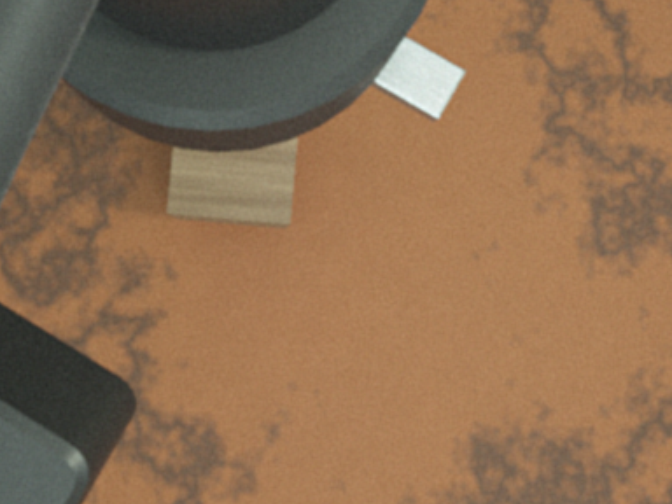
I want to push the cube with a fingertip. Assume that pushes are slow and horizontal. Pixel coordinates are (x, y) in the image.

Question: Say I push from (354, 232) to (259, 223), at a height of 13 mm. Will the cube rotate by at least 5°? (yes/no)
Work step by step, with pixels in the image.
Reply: In the image, it goes mostly left.
The center of mass is at (235, 164).
The push's line passes below the center of mass.
Pushing left, below the center of mass, turns it clockwise.
Answer: yes
